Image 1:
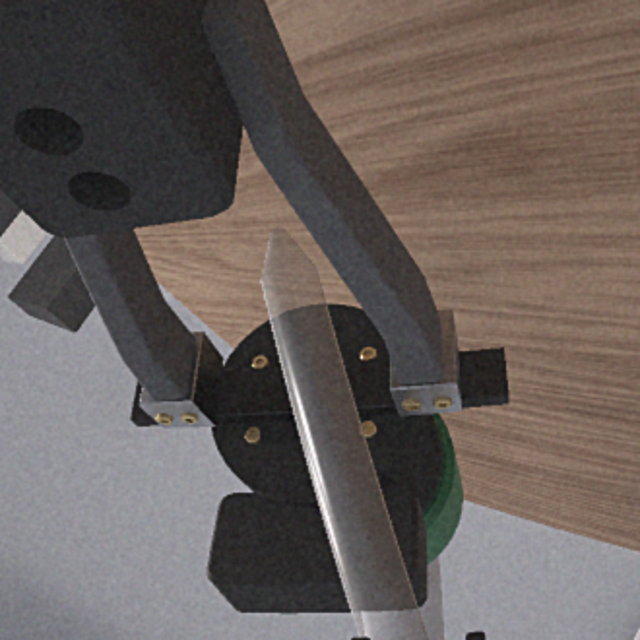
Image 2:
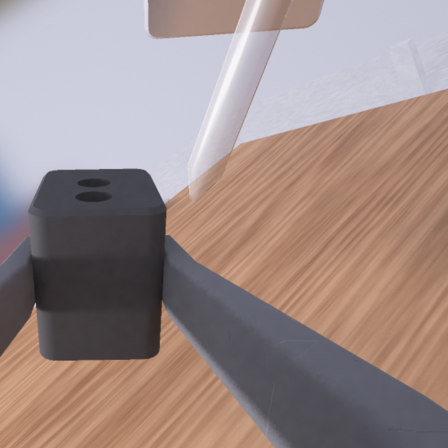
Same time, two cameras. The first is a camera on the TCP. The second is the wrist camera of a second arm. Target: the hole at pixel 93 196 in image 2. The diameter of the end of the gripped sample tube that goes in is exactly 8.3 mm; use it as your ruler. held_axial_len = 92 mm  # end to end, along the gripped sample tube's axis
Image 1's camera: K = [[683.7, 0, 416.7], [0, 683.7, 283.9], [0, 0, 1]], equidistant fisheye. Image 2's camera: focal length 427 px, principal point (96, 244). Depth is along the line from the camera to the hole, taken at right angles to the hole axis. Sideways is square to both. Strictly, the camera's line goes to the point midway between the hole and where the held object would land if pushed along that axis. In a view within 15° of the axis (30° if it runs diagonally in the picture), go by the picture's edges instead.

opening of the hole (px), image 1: (99, 192)
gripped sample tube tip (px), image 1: (277, 231)
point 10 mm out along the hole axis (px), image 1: (86, 251)
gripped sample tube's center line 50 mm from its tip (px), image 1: (372, 571)
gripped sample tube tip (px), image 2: (193, 199)
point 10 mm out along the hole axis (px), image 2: (92, 159)
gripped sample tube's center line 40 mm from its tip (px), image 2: (263, 16)
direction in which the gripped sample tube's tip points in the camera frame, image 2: [-0.23, 0.85, 0.48]
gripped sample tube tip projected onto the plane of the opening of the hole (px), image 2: (193, 209)
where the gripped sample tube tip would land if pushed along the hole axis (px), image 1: (278, 216)
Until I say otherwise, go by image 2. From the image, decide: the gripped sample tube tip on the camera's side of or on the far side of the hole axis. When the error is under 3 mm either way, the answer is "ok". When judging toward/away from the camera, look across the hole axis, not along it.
camera's side
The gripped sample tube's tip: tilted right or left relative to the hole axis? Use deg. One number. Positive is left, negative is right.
15
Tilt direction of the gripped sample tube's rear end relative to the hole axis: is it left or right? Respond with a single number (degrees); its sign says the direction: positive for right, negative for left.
15
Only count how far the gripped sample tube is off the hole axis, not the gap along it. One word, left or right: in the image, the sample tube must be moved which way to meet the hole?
left
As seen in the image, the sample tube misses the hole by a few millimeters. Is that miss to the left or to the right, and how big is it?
To the right, 25.4 mm
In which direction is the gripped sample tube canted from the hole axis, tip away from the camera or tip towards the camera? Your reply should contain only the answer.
away
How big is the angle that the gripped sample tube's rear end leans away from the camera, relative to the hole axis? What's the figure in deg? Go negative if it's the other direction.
-5
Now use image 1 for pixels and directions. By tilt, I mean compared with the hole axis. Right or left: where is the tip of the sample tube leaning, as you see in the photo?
left
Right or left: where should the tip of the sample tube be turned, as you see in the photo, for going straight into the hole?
right
